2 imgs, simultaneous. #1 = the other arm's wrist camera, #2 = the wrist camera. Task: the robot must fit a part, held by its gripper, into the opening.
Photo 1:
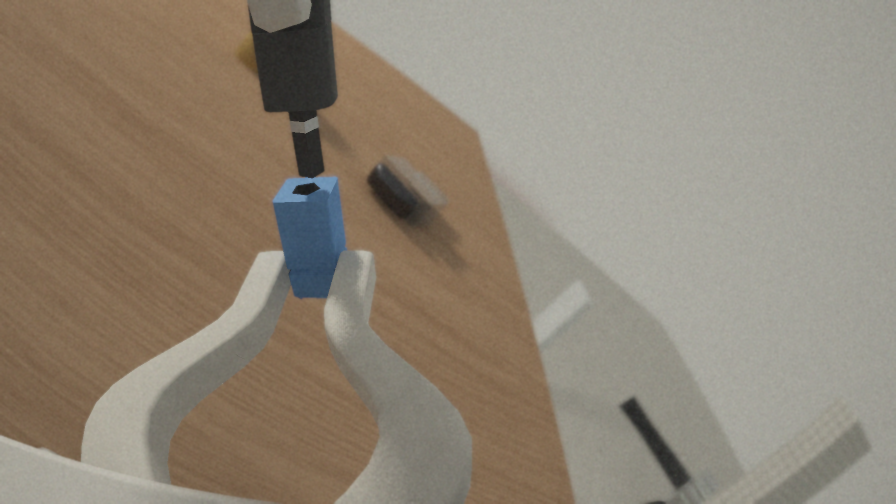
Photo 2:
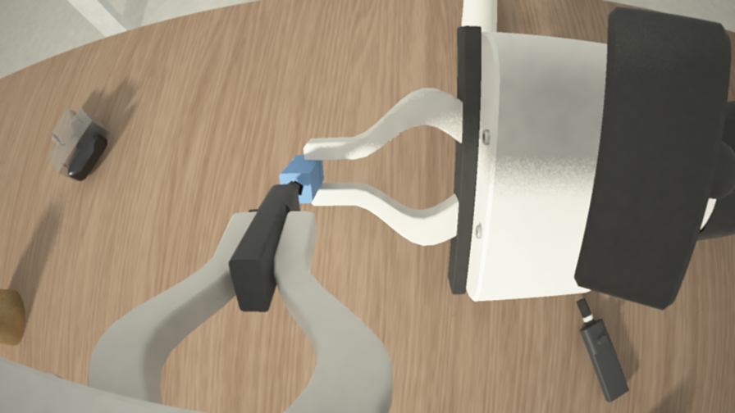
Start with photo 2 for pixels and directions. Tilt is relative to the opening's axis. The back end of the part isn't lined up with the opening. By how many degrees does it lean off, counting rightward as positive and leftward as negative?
+5°
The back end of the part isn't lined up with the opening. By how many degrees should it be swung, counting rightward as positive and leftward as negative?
-5°
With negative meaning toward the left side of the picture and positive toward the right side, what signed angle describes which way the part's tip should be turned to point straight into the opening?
+5°
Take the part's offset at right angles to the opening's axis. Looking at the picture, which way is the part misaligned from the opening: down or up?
Up
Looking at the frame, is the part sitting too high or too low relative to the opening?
Too high
